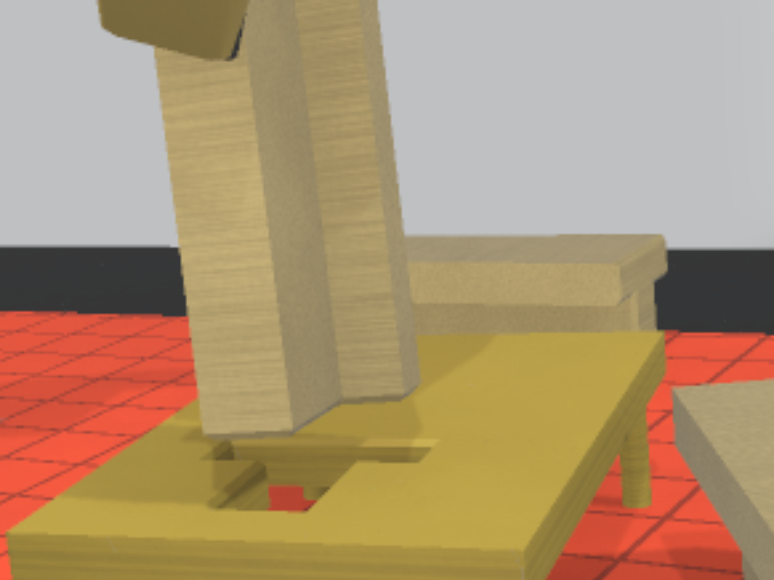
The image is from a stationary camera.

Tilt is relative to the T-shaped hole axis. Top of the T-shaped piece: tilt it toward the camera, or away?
Toward
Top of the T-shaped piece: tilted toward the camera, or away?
Away
